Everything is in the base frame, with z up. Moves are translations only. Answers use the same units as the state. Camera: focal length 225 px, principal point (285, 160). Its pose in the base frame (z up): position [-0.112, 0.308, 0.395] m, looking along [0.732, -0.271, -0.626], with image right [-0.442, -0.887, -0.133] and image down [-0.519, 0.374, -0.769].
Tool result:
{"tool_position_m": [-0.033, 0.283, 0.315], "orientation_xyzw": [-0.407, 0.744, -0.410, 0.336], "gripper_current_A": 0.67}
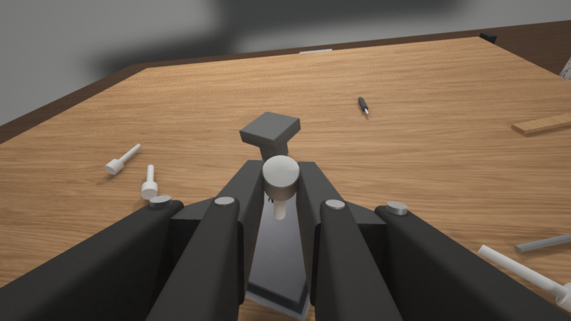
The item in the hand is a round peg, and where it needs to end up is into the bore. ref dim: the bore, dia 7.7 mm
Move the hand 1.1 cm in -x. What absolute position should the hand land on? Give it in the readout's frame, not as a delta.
[-0.044, 0.283, 0.315]
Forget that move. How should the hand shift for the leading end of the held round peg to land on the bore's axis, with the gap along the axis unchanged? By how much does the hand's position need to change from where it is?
[0.040, -0.007, 0.000]
